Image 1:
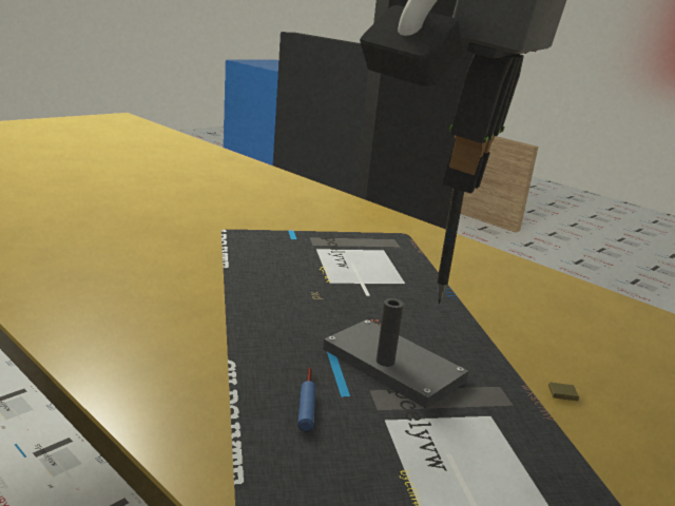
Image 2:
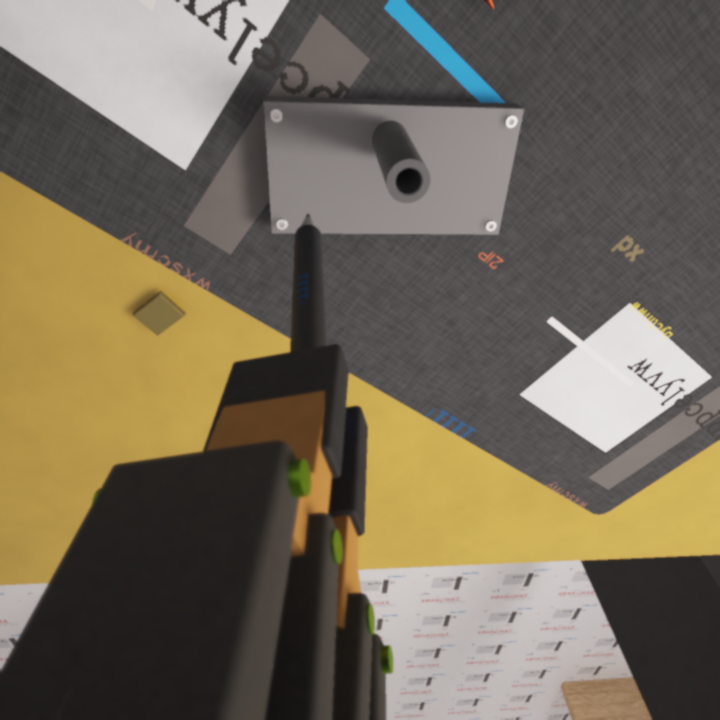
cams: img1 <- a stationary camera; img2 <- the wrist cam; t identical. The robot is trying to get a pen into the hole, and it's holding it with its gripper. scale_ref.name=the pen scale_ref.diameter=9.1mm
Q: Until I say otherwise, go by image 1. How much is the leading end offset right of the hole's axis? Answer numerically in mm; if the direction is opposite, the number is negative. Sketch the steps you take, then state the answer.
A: Leading end at [438, 304], hole at [393, 302]
Gap along the axis ≈ 12.2 mm
Pushed straight in, it lands at [436, 317]
Its miss has a component of 44.4 px right
Scale that way ≈ 1.19 px/mm
Offset = 44.4 / 1.19 = 37.3 mm
So: +37.3
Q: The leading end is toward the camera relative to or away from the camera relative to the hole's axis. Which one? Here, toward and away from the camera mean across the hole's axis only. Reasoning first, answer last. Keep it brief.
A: Image 1: leading end at [438, 304], hole at [393, 302]
Image 2: leading end at [308, 214], hole at [408, 181]
Let g be the gap along the axis, d the offset away from image 1's camera, and s the offset to the right in image 1
s ≈ 37.3 mm
In image 1 it looks 4.5 mm out along the axis: 0.9 g + 0.44 d - 0.02 s = 4.5
In image 2 it looks -5.9 mm out along the axis: 0.36 g + 0.93 d + 0.06 s = -5.9
Solving: g = 12.5 mm, d = -13.6 mm
So: toward
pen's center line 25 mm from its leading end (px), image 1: [443, 276]
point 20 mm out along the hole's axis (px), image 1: [396, 281]
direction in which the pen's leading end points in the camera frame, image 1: [-0.09, 0.92, 0.38]
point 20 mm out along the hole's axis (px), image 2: [417, 200]
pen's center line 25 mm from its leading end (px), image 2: [308, 243]
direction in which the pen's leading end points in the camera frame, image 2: [-0.08, -0.60, 0.80]
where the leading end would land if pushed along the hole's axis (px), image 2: [308, 202]
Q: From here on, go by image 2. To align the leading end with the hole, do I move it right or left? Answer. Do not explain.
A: right
